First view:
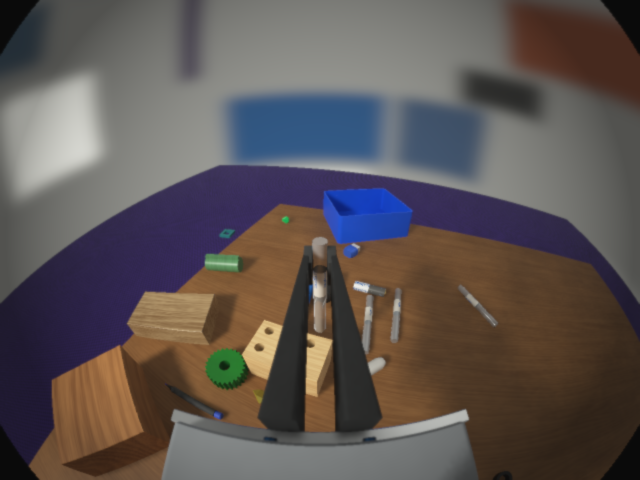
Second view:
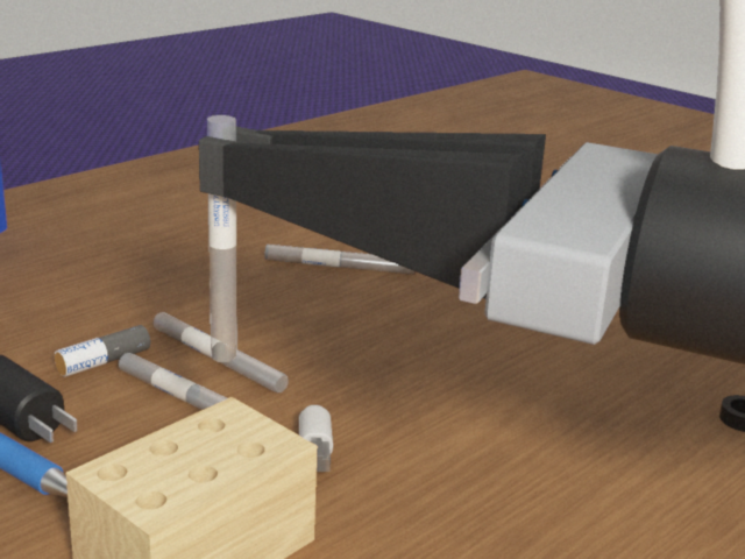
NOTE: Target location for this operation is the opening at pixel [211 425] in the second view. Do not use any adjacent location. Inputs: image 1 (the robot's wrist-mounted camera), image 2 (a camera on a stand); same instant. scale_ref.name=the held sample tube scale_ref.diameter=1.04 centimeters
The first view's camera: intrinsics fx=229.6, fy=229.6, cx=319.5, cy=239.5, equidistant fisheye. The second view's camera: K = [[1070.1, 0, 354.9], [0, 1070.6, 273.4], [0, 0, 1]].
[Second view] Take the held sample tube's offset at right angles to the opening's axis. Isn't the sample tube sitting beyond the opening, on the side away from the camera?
Yes
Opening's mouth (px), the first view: (310, 343)
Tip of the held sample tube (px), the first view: (319, 328)
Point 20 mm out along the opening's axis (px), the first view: (309, 332)
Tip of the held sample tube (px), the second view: (223, 356)
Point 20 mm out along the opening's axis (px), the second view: (210, 382)
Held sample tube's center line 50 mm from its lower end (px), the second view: (222, 242)
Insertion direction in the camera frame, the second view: [-0.04, 0.91, 0.41]
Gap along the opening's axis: 26.9 mm
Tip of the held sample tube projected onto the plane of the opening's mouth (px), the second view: (224, 413)
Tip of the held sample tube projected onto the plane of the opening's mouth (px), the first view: (319, 343)
